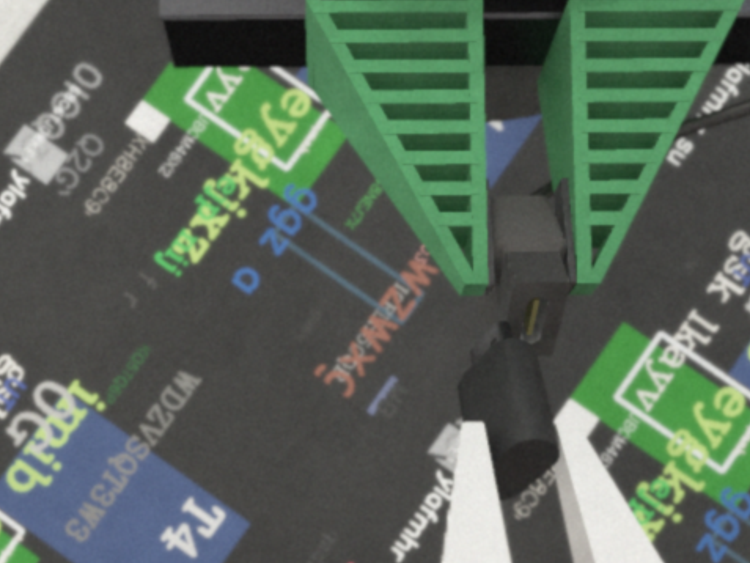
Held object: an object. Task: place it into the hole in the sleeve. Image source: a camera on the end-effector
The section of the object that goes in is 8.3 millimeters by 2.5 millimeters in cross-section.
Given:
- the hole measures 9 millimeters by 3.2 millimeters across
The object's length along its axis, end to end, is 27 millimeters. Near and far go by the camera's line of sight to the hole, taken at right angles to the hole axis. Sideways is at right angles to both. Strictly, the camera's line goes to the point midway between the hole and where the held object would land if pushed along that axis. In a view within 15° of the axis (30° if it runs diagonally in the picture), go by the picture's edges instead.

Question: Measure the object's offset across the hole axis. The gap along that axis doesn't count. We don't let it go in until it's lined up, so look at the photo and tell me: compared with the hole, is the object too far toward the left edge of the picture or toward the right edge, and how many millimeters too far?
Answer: Toward the left edge, 7.1 mm

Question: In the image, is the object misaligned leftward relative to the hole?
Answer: Yes

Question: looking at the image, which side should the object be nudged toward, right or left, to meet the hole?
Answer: right

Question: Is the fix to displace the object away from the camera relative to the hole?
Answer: No

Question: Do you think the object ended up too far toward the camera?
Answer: No

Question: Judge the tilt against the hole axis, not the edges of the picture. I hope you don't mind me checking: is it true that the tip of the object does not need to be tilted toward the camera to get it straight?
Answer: Yes

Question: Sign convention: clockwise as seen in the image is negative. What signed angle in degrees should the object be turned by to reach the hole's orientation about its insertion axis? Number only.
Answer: 30

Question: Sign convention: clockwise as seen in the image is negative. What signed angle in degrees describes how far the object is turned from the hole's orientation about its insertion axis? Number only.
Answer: -30

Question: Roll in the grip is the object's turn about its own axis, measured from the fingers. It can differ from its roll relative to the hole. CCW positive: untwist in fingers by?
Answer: +30°
